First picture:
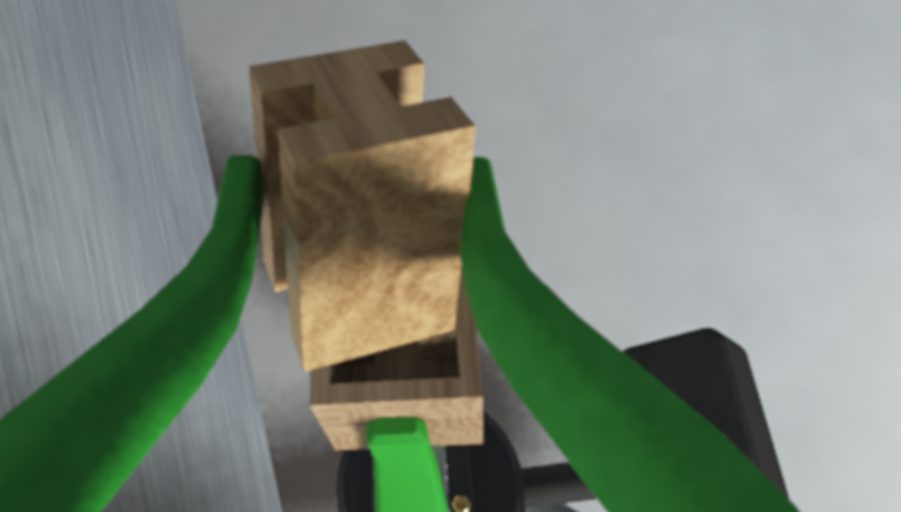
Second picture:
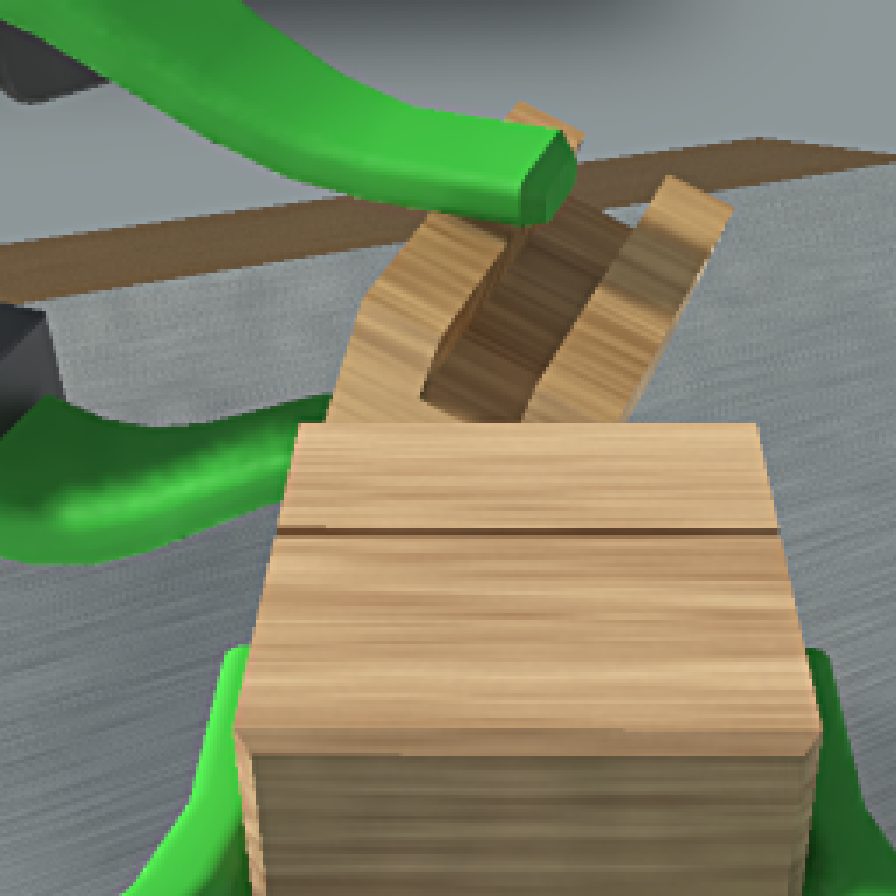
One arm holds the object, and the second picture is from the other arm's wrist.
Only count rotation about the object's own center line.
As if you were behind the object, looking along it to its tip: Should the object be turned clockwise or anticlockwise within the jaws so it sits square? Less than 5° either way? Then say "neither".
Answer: Clockwise
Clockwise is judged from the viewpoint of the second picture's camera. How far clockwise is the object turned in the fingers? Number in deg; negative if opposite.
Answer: 20
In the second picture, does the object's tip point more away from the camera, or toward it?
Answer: Toward
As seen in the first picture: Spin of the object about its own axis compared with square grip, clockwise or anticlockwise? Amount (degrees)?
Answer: Anticlockwise, 20°
